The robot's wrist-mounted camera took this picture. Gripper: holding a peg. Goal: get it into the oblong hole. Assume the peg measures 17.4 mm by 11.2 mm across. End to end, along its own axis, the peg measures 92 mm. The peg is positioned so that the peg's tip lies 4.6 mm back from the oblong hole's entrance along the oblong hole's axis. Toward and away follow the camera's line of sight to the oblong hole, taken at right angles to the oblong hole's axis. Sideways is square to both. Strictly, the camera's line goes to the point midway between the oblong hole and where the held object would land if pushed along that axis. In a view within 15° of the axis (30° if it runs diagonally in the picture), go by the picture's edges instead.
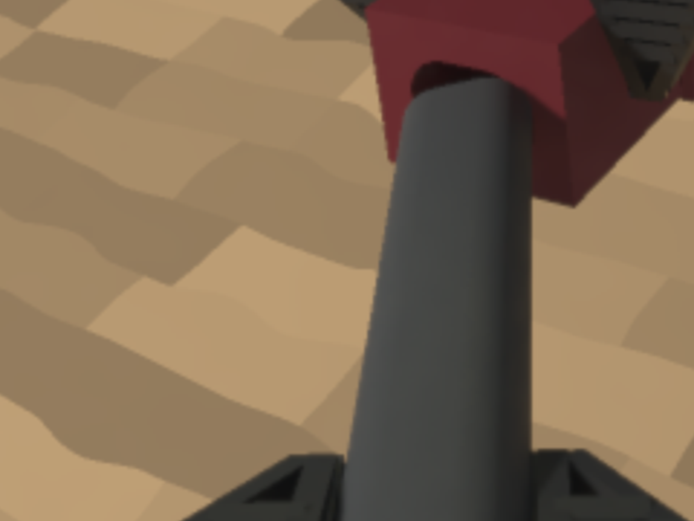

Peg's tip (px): [467, 120]
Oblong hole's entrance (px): [468, 107]
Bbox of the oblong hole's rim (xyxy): [411, 61, 527, 152]
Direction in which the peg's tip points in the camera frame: [-0.01, -0.37, 0.93]
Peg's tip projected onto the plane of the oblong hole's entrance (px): [486, 104]
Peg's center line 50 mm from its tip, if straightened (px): [212, 340]

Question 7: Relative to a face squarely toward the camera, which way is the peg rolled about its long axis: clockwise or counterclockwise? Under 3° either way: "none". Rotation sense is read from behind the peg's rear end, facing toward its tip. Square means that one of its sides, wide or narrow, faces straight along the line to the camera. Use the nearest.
Counterclockwise

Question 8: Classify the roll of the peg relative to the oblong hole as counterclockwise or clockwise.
Counterclockwise

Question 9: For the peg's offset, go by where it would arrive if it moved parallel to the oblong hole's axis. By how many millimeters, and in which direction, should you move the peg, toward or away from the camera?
3.0 mm away from the camera

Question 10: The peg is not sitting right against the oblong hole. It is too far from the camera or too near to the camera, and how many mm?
Too near to the camera, by 3.0 mm.

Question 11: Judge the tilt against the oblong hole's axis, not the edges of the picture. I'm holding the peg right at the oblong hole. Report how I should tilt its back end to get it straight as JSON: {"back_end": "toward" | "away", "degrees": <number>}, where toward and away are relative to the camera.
{"back_end": "away", "degrees": 25}

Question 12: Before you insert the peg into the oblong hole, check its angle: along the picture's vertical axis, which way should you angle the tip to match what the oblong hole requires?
Down

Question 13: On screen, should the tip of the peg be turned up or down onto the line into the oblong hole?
down
